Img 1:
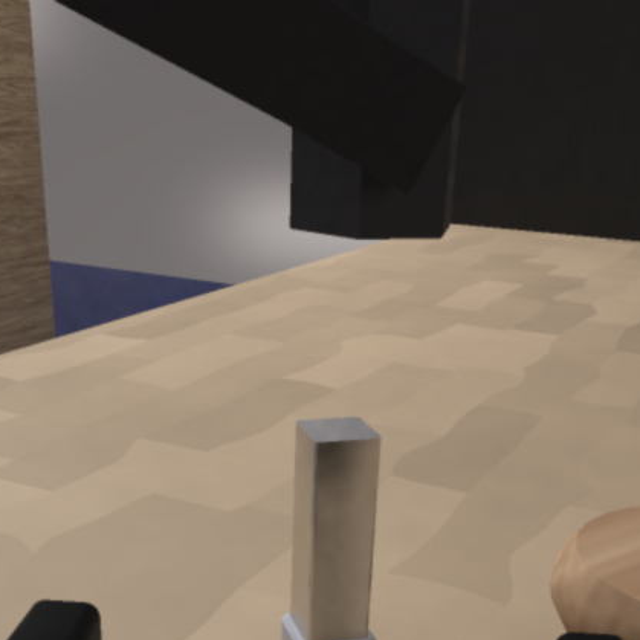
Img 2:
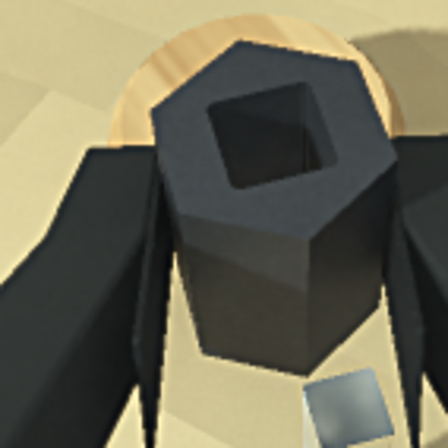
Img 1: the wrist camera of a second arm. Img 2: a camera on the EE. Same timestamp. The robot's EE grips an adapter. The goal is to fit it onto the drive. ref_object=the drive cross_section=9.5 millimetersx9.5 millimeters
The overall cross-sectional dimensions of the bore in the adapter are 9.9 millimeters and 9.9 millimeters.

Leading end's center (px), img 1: (371, 228)
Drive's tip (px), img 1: (337, 429)
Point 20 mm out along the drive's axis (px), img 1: (345, 279)
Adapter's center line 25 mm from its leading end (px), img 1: (384, 16)
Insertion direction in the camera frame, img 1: [-0.03, 0.90, 0.43]
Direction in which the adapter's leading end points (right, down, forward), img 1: [-0.03, 0.90, 0.43]
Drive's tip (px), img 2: (348, 409)
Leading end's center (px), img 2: (277, 286)
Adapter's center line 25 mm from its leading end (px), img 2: (272, 157)
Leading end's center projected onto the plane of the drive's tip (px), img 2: (280, 380)
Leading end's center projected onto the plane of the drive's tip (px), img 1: (361, 410)

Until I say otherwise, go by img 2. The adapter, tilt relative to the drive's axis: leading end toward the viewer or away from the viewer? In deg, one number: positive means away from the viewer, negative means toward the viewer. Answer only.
0

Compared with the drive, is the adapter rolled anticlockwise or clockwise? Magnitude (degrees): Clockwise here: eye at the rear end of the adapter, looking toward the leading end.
Anticlockwise, 1°

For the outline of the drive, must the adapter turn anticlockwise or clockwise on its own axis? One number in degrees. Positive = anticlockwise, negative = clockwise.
-1

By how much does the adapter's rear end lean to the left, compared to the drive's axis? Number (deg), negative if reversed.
0

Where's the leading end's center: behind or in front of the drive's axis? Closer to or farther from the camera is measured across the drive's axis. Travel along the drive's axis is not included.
Behind
